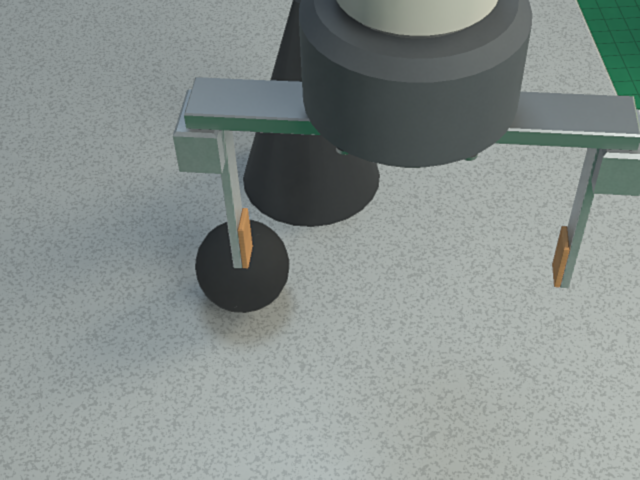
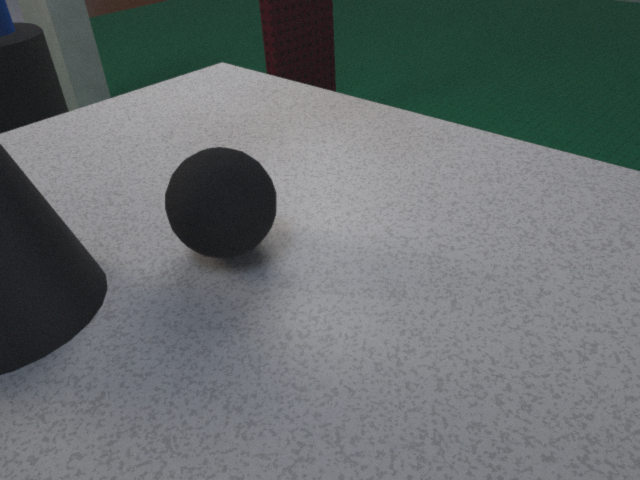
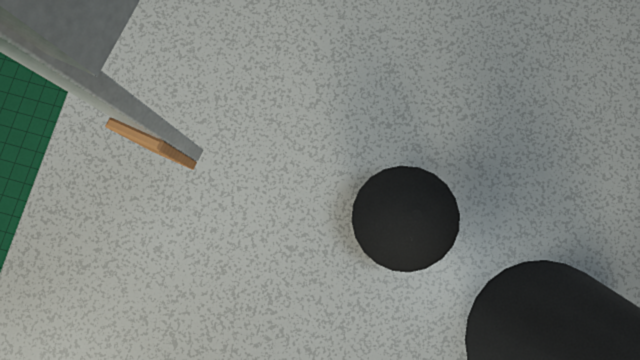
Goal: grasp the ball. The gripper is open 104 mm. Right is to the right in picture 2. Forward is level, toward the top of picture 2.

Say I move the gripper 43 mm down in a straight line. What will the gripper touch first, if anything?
Nothing
